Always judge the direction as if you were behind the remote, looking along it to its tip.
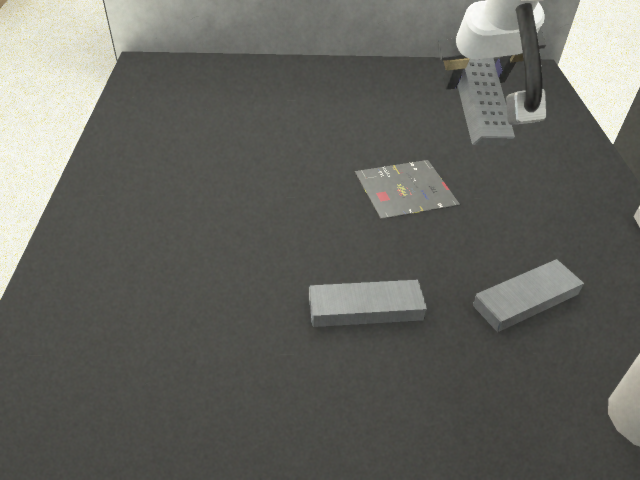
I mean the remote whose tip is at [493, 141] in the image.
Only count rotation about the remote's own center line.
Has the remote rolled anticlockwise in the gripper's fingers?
Yes
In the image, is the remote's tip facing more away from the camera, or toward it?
Toward
